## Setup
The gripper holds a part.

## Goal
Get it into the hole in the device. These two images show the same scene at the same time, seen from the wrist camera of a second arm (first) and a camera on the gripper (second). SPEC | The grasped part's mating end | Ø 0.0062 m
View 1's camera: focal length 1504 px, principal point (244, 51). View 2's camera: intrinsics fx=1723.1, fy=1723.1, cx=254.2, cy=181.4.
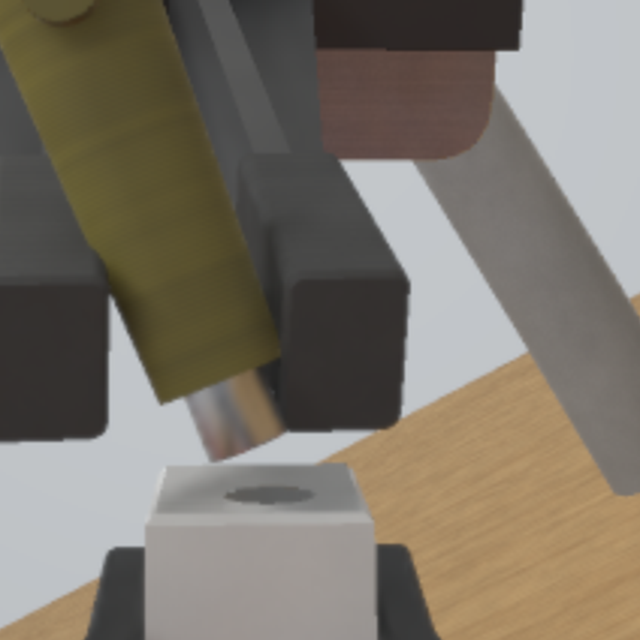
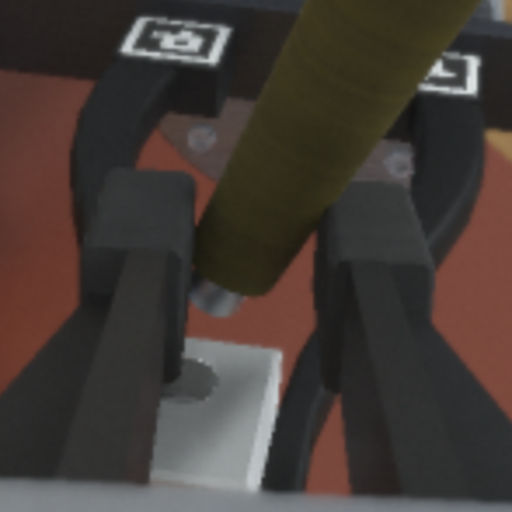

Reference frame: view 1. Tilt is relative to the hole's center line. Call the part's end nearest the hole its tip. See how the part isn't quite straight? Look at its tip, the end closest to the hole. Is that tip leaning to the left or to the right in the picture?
Right
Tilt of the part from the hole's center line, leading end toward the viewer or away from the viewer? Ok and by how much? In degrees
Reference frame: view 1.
Toward, 5°
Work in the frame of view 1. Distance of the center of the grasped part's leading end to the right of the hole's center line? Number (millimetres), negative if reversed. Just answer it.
-1
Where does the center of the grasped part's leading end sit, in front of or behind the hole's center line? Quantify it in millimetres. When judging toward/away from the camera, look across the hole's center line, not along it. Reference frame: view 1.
In front, 8 mm
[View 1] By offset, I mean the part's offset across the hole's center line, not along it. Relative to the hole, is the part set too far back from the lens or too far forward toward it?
Too far forward toward the lens, 8 mm.
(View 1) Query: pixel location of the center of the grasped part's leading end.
(249, 447)
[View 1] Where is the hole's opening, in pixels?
(269, 494)
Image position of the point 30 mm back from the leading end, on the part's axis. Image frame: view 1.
(101, 74)
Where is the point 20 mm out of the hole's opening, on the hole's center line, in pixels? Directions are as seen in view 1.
(265, 238)
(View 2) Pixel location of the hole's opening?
(182, 379)
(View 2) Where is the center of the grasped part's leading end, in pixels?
(212, 295)
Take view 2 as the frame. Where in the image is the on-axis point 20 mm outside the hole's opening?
(188, 221)
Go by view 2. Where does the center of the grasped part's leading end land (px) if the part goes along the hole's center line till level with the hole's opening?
(211, 332)
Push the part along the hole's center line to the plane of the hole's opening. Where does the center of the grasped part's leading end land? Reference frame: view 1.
(249, 517)
